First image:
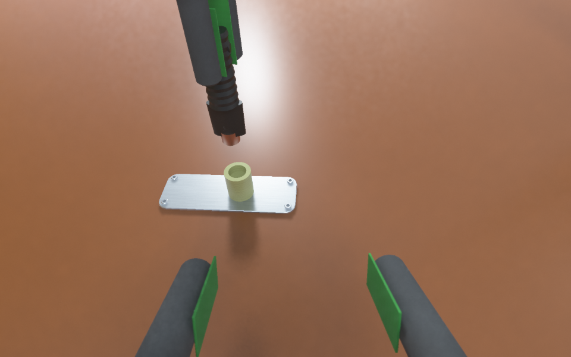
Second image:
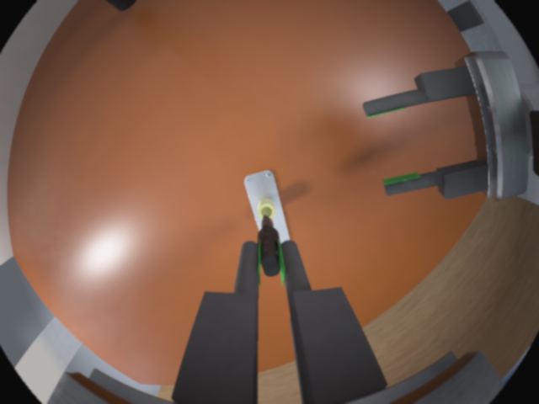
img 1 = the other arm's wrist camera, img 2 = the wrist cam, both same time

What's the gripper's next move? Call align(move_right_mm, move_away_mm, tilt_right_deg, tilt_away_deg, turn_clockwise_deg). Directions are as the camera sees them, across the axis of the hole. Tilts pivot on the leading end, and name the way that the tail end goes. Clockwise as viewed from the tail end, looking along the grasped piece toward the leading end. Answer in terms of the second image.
align(0.0, 0.0, 0, 0, 0)
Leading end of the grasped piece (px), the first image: (231, 140)
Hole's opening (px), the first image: (237, 171)
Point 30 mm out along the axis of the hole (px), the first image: (231, 139)
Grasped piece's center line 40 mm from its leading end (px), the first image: (221, 87)
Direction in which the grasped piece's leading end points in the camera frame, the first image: [0.04, 0.69, 0.72]
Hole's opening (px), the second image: (266, 212)
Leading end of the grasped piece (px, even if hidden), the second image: (267, 222)
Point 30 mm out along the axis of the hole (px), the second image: (267, 222)
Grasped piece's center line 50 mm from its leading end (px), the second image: (269, 248)
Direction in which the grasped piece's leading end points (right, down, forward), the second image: [-0.02, -0.28, 0.96]
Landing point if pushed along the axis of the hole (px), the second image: (266, 212)
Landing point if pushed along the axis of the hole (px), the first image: (237, 171)
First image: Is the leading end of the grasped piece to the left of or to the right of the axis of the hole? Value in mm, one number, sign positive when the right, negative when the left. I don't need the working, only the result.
0.0
